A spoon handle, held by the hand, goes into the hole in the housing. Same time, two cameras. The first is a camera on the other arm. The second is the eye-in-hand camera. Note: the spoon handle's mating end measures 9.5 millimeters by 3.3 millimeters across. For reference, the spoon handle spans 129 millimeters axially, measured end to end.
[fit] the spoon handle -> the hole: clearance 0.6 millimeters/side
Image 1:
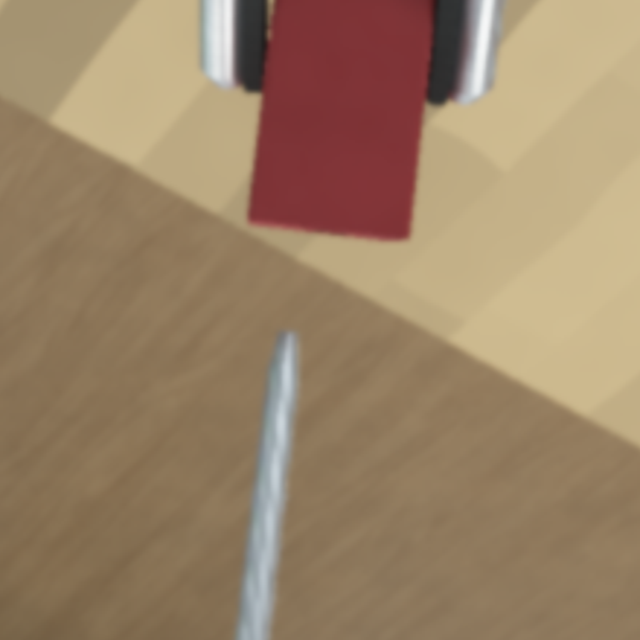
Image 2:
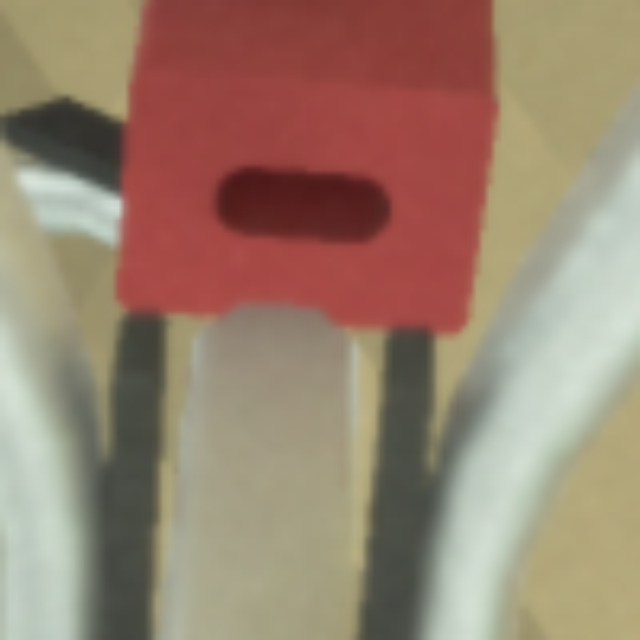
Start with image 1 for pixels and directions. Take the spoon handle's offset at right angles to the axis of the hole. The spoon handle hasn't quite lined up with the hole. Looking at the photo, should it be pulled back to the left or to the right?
It should be pulled back to the right.
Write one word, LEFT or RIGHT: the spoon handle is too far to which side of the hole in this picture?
LEFT
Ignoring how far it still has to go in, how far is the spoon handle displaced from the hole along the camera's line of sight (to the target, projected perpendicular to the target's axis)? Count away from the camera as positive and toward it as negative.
-1 mm
